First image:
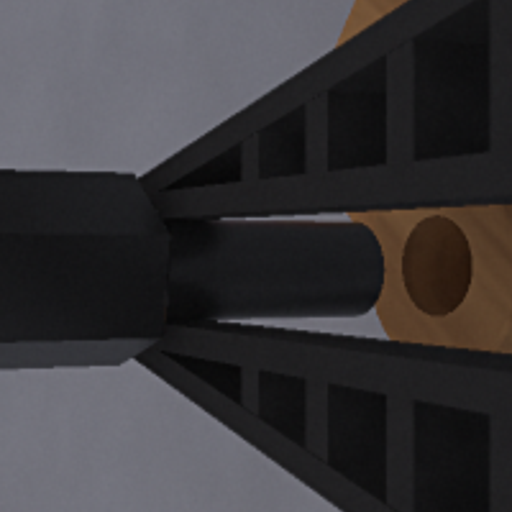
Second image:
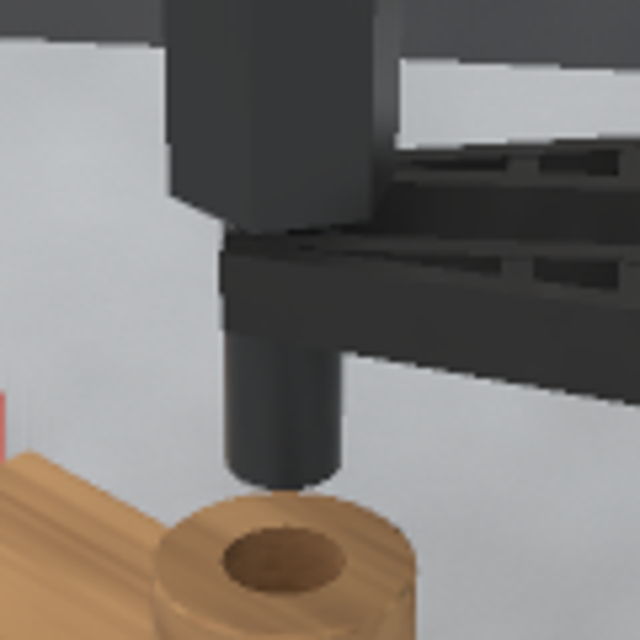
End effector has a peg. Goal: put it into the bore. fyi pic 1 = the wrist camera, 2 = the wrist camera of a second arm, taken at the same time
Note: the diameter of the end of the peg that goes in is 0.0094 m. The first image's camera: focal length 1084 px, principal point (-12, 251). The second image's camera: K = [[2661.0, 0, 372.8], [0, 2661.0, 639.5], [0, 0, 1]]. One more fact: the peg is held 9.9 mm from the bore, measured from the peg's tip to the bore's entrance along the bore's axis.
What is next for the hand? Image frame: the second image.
It's lined up and straight, so slide it straight in.
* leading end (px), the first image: (353, 269)
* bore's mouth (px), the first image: (435, 266)
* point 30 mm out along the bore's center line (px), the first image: (167, 266)
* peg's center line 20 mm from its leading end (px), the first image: (170, 270)
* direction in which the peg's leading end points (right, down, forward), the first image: [0.95, 0.00, 0.31]
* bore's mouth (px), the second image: (283, 560)
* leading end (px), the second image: (283, 459)
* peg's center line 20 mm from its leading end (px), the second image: (283, 235)
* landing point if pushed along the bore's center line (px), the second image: (284, 561)
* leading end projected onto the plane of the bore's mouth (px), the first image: (436, 268)
